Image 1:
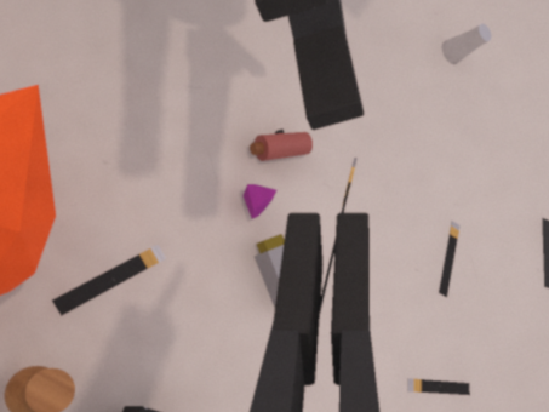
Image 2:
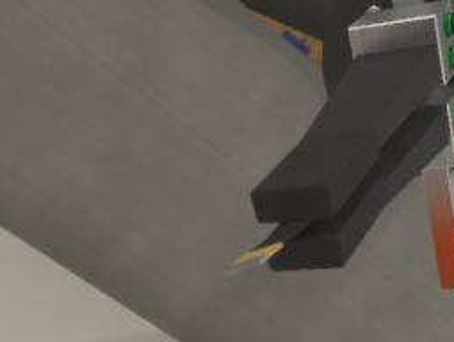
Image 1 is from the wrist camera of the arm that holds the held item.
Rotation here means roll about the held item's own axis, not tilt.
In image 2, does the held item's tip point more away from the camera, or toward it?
Toward
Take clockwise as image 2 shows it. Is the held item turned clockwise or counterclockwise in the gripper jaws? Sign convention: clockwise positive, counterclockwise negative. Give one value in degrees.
-12.8
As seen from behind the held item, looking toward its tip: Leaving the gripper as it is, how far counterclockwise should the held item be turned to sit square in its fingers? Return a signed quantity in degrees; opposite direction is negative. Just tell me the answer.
12.8
